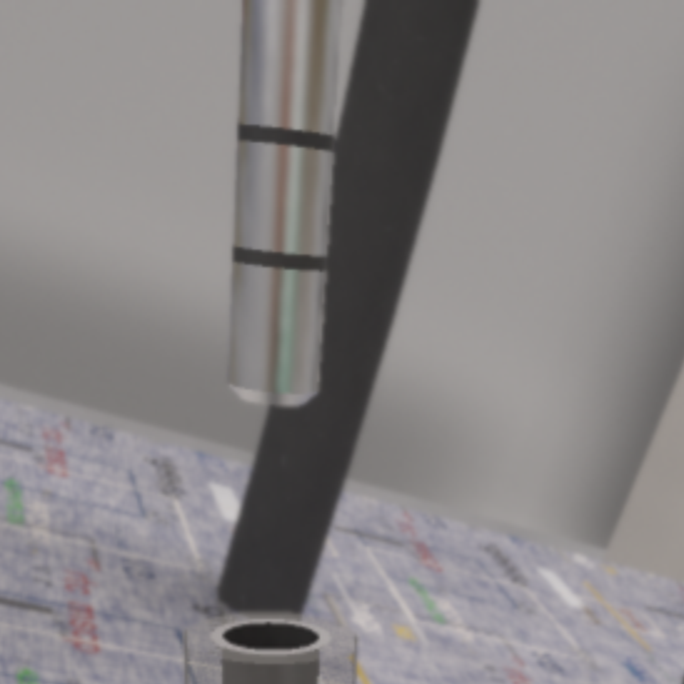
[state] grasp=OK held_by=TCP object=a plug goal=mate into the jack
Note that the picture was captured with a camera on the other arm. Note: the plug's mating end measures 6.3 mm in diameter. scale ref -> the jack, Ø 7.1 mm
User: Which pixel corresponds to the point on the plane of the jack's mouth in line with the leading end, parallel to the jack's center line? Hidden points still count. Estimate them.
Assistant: (271, 628)
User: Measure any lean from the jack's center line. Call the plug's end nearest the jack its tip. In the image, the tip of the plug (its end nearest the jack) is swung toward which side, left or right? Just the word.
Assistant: left
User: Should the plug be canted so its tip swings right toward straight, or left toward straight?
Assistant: Right
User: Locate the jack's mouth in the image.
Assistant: (271, 636)
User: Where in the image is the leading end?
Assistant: (272, 400)
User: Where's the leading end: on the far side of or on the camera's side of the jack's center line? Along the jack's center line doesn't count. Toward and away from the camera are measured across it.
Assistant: far side
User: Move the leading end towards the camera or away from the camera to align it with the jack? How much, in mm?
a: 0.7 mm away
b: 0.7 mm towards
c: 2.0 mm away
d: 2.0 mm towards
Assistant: d
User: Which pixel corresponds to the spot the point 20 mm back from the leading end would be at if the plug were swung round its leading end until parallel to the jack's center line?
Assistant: (273, 87)
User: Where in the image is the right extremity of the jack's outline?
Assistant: (319, 637)
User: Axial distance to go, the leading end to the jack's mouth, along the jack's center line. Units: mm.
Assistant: 16.8 mm
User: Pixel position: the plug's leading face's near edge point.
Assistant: (272, 404)
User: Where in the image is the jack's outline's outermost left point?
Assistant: (222, 635)
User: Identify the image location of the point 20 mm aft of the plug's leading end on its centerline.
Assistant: (288, 88)
